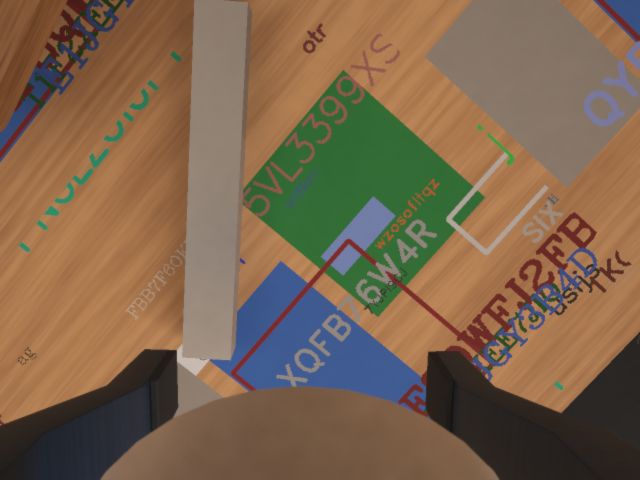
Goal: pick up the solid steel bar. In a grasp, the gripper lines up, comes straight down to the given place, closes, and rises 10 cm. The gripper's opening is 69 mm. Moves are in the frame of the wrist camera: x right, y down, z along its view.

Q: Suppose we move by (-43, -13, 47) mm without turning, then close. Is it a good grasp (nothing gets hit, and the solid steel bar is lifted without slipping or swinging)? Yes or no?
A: Yes
